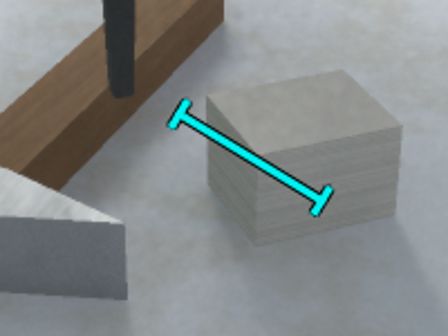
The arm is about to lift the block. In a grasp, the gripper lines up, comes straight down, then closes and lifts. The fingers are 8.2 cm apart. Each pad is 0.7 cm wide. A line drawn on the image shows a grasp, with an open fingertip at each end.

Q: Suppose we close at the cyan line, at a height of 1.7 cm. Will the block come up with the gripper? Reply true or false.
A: true
